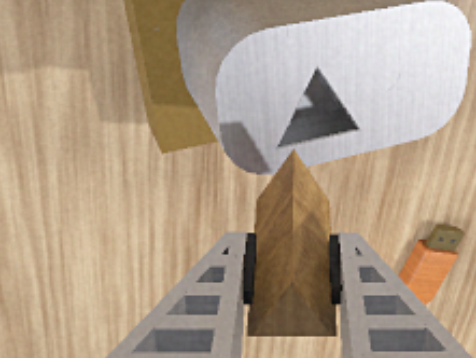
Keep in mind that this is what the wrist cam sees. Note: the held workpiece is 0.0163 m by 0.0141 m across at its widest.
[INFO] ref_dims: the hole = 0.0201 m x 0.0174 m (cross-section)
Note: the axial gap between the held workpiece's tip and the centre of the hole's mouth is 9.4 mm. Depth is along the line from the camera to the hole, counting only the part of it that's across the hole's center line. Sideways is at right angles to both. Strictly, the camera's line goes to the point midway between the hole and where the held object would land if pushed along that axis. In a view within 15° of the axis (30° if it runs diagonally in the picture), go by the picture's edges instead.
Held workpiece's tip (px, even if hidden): (293,182)
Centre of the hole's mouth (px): (318,116)
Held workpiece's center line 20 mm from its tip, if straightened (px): (329,235)
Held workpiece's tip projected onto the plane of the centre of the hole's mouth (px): (278,161)

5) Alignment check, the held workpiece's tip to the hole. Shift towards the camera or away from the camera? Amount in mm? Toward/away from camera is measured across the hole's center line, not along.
3 mm towards

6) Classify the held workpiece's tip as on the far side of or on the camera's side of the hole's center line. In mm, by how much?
3 mm to the far side

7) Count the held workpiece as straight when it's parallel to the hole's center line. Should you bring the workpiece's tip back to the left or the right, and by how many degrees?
The left, 20°

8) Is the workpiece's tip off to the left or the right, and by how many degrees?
The right, 20°

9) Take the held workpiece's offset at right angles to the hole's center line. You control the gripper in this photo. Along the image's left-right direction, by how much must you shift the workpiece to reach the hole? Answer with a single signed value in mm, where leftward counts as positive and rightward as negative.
-13 mm

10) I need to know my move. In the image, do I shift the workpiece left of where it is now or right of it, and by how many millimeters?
Right of it, 13 mm
